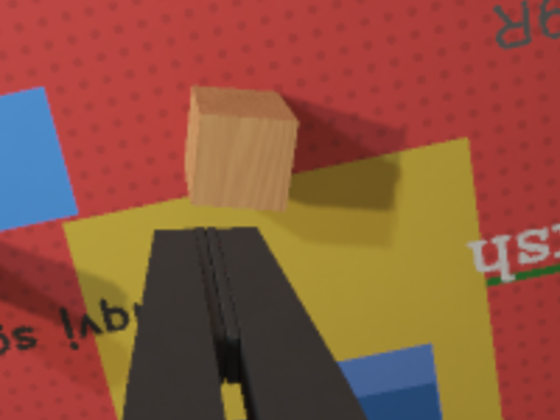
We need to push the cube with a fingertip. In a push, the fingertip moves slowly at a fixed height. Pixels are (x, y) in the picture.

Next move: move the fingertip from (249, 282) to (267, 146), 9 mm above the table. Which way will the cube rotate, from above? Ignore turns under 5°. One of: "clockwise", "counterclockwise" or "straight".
counterclockwise
